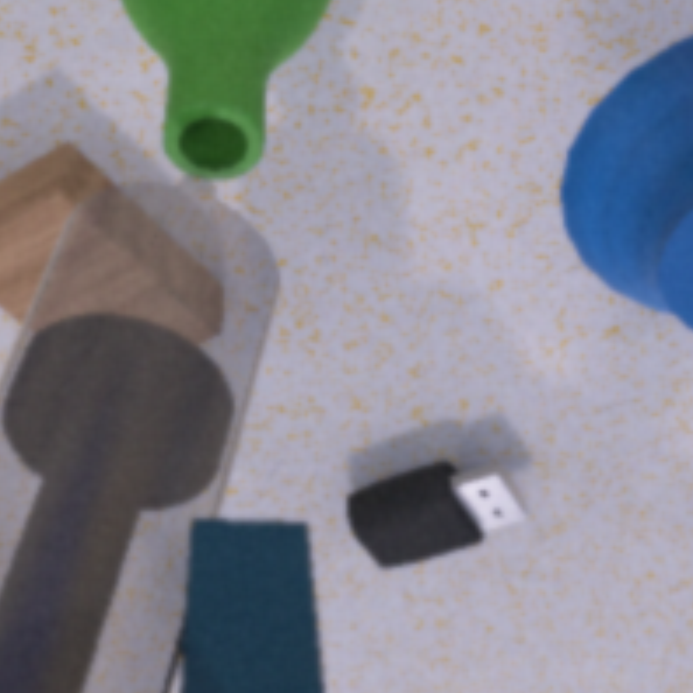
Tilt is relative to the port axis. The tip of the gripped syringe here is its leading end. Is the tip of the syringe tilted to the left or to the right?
The tip is tilted to the right.

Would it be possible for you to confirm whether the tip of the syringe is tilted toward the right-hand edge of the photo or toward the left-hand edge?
It is tilted toward the right-hand edge.

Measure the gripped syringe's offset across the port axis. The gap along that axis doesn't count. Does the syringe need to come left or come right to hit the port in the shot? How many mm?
Right, 1.3 mm

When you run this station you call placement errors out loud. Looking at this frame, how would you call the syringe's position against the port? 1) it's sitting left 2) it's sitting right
1

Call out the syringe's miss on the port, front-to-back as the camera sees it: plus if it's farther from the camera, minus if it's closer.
+3.0 mm
